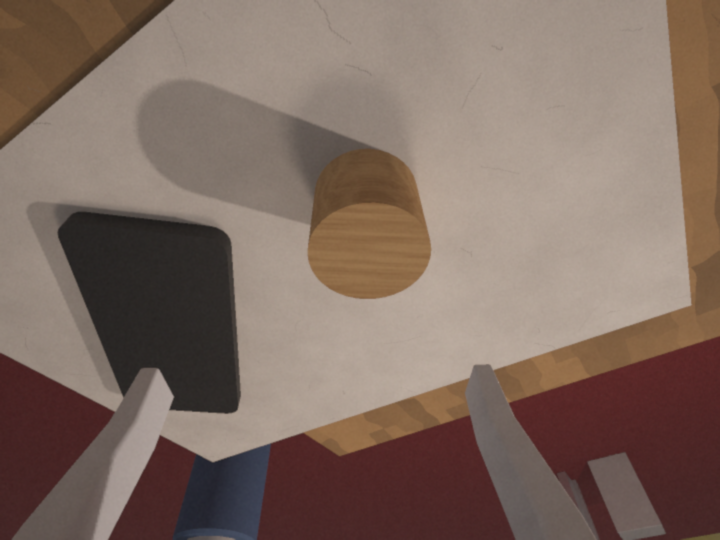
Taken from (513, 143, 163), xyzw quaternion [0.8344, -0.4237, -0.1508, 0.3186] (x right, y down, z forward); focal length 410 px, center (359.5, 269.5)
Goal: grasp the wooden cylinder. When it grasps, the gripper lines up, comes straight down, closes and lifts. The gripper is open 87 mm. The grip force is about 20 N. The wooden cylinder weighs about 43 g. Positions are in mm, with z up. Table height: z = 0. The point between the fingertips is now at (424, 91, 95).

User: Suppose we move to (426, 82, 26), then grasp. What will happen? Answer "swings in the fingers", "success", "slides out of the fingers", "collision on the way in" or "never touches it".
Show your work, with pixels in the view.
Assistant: Open fingertips: (244, 245) and (450, 244)
Their height above the table: 26 mm
Way in: clear.
The fingers overlap it by 16 mm from their tips.
Width at the pads: 46 mm
Once gripped, the pads press on it head-on.
Weight: about 43 g
Center of mass: (367, 223), 8 mm horizontally from the middle of where it's gripped
The pads can hold that.
Answer: success
